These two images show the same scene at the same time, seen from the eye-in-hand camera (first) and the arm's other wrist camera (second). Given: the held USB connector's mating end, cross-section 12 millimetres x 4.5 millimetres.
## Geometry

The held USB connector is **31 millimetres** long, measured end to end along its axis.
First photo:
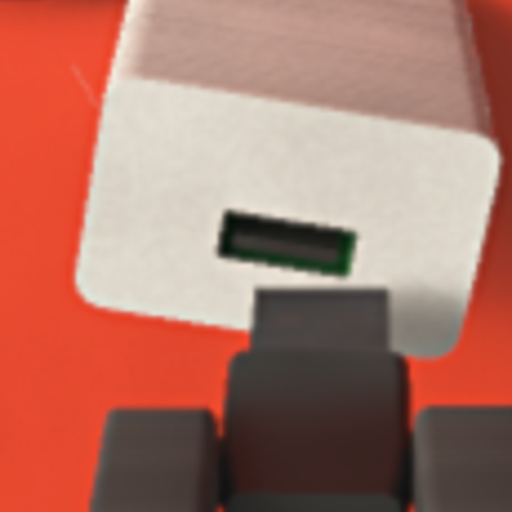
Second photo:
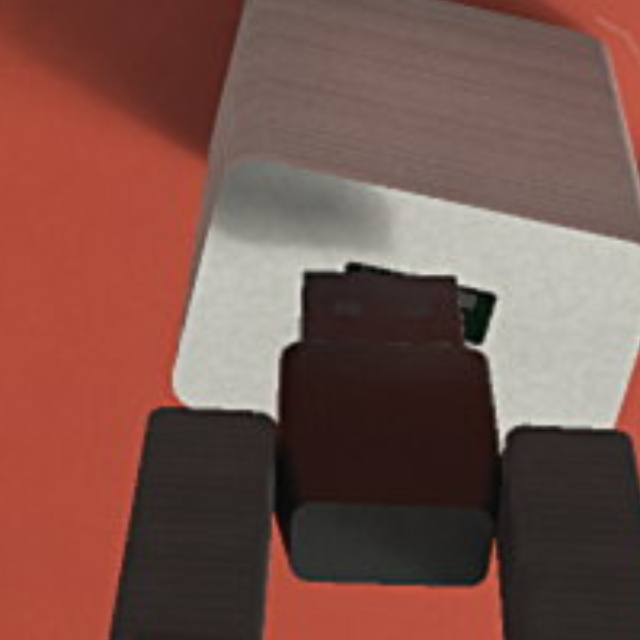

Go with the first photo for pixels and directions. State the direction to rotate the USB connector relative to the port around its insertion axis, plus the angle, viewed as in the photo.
clockwise, 11°
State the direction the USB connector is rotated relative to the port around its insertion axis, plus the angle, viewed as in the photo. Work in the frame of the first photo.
counterclockwise, 11°
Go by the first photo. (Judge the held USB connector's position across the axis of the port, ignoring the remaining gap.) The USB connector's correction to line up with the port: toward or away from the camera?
Toward
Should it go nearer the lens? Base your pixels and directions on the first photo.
Yes
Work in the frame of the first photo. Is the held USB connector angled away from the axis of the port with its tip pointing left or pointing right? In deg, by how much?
1 deg right
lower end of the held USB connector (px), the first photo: [321, 308]
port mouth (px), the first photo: [286, 244]
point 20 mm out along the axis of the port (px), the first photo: [284, 364]
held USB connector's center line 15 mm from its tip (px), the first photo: [318, 404]
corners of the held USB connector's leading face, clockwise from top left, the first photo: [254, 285], [389, 286], [388, 330], [255, 329]
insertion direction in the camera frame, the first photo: [0.01, -0.31, 0.95]
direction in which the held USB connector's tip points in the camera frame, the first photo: [0.03, -0.32, 0.95]
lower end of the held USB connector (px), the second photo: [378, 297]
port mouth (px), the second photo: [415, 303]
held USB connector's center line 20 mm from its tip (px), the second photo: [386, 446]
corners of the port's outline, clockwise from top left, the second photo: [346, 259], [499, 293], [482, 347], [331, 314]
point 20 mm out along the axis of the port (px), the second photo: [419, 449]
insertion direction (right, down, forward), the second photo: [0.01, -0.31, 0.95]
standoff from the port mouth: 5.3 mm
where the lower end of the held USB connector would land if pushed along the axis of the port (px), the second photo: [378, 262]
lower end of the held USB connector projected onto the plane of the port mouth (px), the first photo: [321, 278]
